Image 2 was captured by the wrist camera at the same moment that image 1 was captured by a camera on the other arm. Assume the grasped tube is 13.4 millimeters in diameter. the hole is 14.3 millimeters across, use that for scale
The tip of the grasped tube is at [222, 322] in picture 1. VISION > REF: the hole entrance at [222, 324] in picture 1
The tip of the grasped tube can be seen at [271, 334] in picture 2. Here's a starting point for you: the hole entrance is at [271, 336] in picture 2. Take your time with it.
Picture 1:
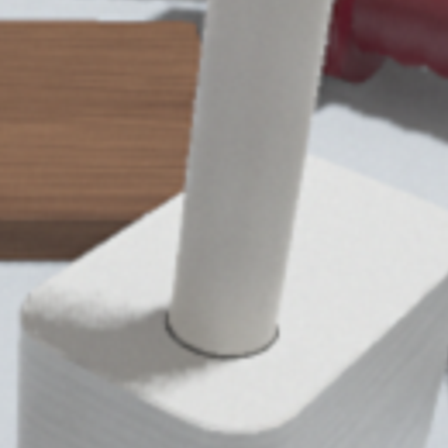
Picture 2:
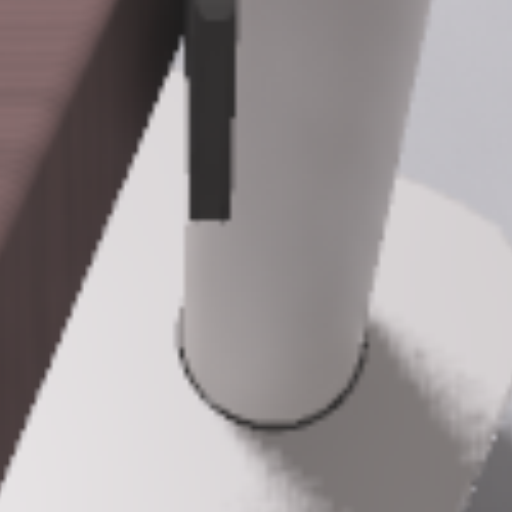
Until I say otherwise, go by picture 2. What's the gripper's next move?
It's lined up and straight, so slide it straight in.
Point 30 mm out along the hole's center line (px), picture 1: [247, 108]
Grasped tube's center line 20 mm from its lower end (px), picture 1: [243, 182]
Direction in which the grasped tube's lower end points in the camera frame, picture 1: [-0.08, 0.86, 0.51]
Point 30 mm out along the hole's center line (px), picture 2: [293, 202]
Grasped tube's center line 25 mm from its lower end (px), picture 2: [285, 216]
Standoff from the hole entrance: 0.3 mm
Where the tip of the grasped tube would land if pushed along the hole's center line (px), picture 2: [271, 335]
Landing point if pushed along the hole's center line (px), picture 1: [222, 324]

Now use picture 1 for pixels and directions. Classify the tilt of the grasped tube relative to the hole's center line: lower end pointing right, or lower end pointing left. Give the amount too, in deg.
1° left

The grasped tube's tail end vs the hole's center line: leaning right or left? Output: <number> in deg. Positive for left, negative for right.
-1
